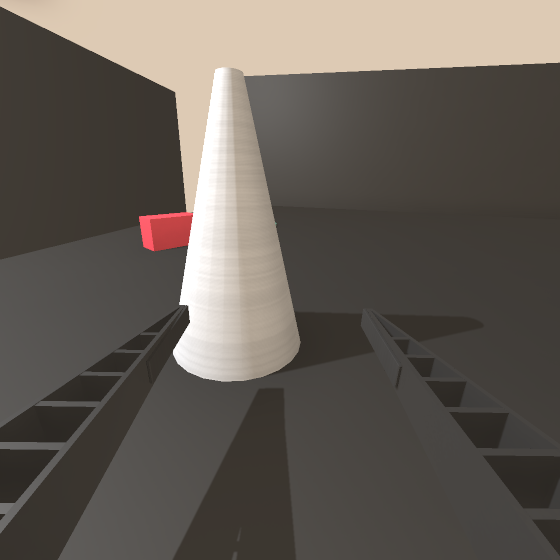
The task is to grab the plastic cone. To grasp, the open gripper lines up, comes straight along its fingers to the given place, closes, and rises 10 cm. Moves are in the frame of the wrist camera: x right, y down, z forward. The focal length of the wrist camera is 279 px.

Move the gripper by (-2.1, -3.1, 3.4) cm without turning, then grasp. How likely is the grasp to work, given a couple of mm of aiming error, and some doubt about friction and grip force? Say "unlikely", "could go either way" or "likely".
could go either way

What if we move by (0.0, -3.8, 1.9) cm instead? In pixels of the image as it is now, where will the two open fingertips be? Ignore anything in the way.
(200, 236) and (351, 239)

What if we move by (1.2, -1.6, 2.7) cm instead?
(226, 278) and (368, 281)

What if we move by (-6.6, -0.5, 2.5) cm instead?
(82, 299) and (227, 302)

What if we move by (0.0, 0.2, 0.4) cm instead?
(192, 315) and (359, 319)
